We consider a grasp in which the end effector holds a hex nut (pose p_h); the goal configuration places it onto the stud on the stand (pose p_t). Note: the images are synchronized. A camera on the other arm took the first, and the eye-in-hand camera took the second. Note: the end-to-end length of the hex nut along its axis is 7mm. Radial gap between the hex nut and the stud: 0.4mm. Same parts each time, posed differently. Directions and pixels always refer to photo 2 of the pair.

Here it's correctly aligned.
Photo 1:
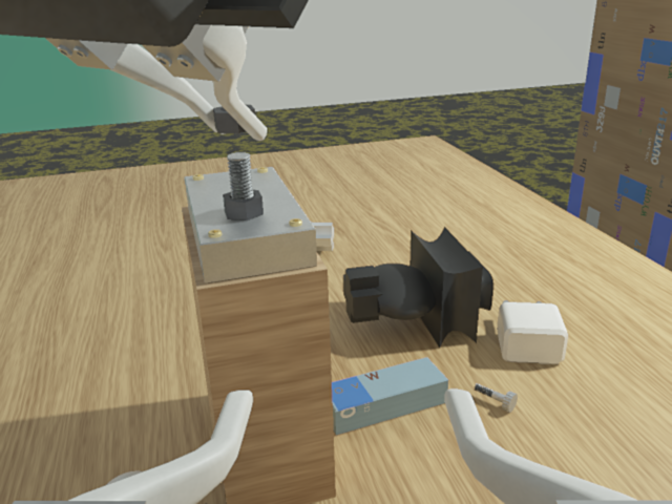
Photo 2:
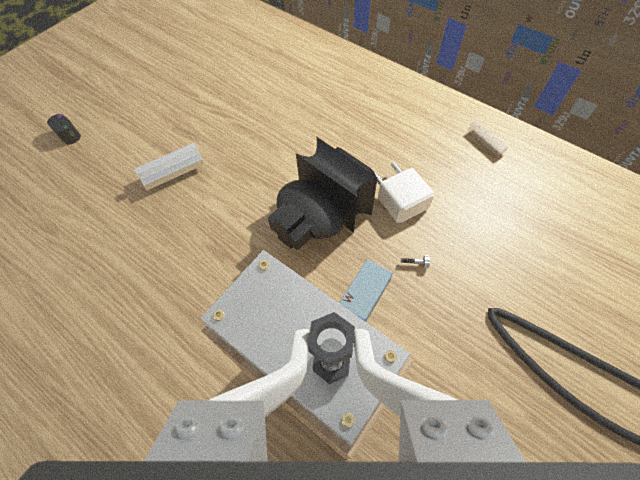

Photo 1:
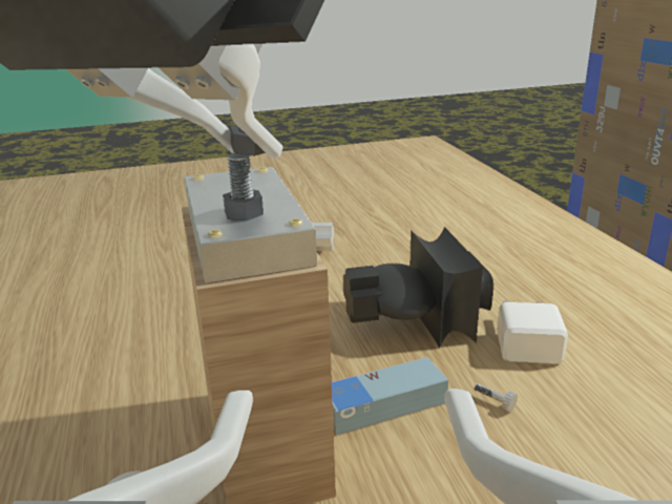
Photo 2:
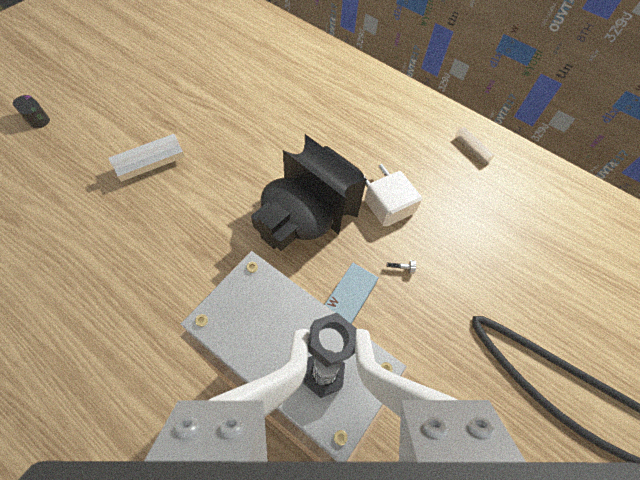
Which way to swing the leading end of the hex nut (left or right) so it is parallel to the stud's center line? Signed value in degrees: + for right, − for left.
8.3
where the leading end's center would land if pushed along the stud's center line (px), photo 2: [328, 343]
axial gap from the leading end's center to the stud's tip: 1 mm
